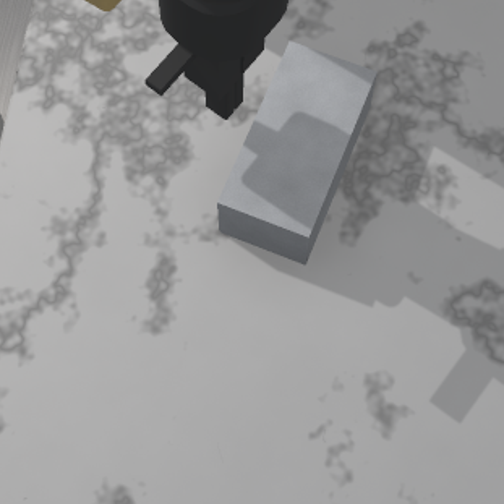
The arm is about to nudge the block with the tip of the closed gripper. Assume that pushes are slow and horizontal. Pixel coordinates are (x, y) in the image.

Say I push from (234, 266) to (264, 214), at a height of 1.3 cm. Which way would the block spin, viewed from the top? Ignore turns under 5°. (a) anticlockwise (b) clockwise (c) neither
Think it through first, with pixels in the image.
In the image, it goes mostly up.
The center of mass is at (297, 152). Projected to the push's height, it's at (297, 159).
The push's line passes through the center of mass.
Pushing up, through the center of mass, slides it with almost no turn.
Answer: c
